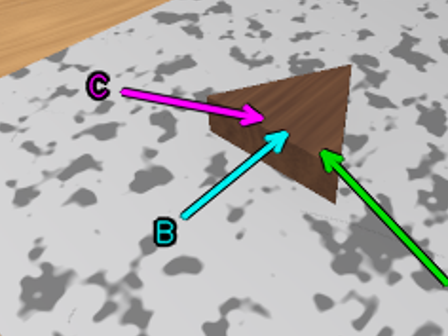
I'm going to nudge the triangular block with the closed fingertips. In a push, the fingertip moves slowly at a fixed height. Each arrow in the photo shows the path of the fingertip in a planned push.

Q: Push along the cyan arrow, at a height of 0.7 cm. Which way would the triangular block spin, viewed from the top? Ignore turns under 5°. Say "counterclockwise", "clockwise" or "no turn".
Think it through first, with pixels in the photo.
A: The push goes from (184, 216) to (284, 134).
In the photo, it goes mostly right.
The center of mass is at (298, 123).
The push's line passes through the center of mass.
Pushing right, through the center of mass, slides it with almost no turn.
Answer: no turn
